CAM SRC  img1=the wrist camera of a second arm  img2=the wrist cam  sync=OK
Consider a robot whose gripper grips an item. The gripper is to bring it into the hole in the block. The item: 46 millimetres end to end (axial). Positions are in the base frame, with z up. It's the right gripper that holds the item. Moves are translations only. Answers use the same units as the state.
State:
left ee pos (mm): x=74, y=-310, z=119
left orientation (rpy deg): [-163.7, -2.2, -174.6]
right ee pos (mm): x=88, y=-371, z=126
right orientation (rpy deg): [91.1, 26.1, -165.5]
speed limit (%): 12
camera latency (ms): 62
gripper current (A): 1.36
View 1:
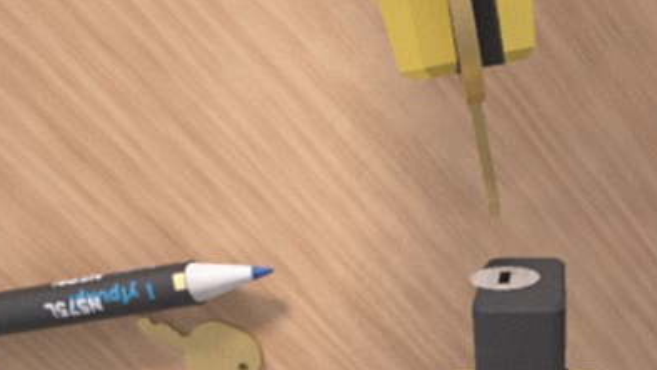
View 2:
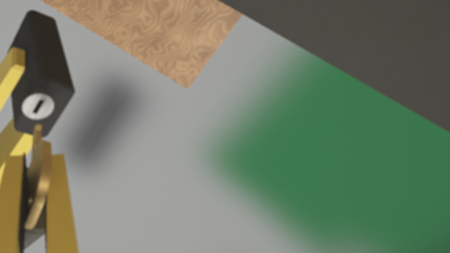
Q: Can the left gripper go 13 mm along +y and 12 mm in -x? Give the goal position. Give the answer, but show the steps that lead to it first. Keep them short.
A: Now at x=74, y=-310, z=119
Move by x=-12, y=13, z=0
x: 74 - 12 = 62
y: -310 + 13 = -297
z: 119 + 0 = 119
Answer: x=62, y=-297, z=119
